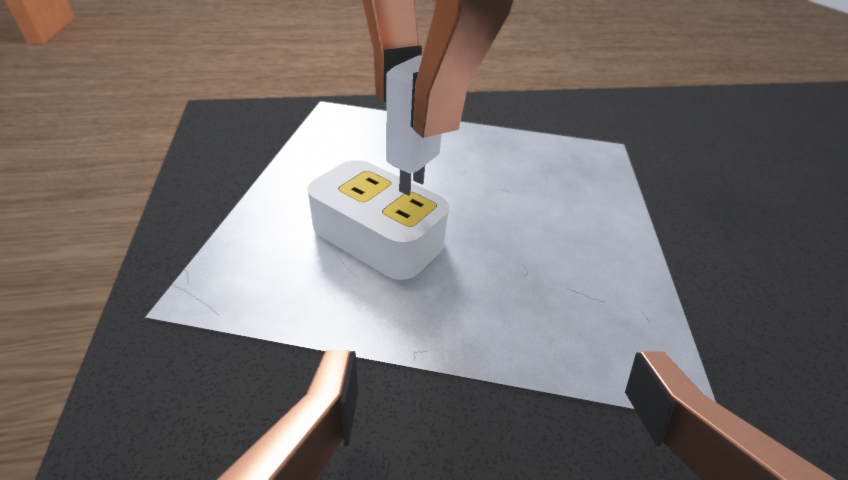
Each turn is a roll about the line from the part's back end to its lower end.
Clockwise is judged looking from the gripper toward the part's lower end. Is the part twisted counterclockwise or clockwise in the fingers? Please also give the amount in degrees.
26.8° counterclockwise
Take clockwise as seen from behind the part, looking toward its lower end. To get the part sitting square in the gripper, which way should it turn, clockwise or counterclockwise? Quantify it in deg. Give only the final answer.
26.8° clockwise
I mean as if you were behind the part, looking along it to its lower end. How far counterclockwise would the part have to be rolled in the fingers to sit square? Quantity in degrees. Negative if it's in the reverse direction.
-26.8
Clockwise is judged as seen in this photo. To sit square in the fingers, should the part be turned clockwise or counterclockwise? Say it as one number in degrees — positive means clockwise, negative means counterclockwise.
26.8
